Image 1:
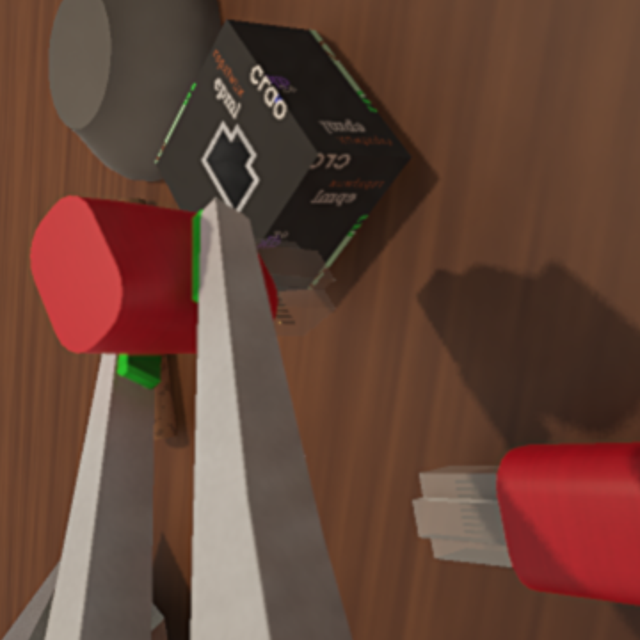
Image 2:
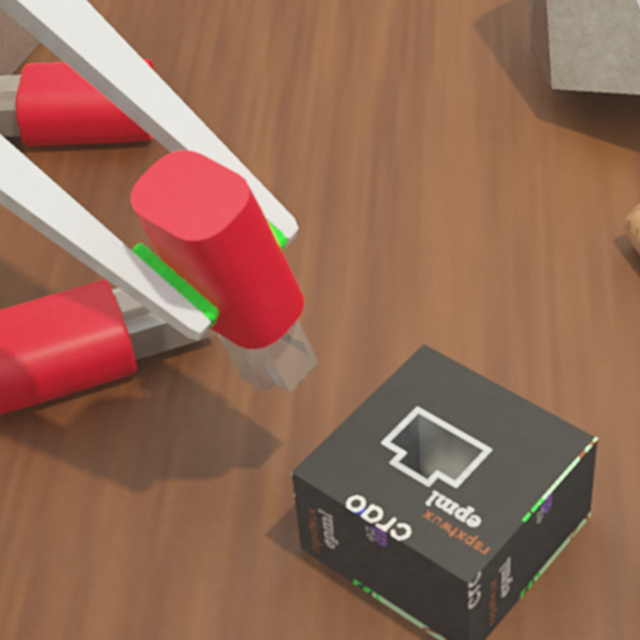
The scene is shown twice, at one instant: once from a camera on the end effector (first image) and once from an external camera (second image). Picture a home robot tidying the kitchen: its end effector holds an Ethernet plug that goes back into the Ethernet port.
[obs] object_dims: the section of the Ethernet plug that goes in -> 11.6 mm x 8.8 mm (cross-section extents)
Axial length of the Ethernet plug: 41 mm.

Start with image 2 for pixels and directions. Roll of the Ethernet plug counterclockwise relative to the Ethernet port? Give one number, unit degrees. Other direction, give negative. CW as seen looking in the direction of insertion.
-3
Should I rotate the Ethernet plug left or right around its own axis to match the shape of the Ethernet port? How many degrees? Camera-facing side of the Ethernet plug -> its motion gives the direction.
Right, 3°
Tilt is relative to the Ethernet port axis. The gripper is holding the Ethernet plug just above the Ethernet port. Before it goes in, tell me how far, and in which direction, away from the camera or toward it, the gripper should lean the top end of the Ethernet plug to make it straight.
8 degrees, away from the camera
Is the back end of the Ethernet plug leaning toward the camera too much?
Yes
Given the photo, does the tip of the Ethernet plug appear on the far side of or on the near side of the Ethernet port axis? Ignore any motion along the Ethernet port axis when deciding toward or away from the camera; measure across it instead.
Far side
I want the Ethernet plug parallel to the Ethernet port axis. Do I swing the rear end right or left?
Right
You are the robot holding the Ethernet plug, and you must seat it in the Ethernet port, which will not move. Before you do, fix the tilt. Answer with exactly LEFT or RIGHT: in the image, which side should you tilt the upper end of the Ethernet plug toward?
RIGHT
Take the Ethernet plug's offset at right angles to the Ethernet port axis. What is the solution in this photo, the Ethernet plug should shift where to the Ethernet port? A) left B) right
B
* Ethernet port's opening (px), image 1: (229, 169)
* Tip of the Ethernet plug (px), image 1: (300, 289)
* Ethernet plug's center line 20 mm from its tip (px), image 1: (204, 282)
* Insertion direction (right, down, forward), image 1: [0.85, -0.04, 0.53]
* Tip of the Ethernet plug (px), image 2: (277, 361)
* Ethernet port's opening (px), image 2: (436, 446)
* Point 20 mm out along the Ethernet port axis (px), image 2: (434, 354)
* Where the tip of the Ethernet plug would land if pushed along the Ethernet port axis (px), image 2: (279, 376)
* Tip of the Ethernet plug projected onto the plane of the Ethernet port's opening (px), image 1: (318, 287)
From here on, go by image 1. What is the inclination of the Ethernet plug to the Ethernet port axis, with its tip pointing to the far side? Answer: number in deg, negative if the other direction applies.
13
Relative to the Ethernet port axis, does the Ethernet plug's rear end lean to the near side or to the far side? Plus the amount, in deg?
Near side, 13°
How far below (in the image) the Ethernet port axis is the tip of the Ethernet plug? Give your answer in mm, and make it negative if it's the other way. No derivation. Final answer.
18
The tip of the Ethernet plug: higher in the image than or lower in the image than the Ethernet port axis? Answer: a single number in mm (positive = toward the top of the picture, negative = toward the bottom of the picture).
-18
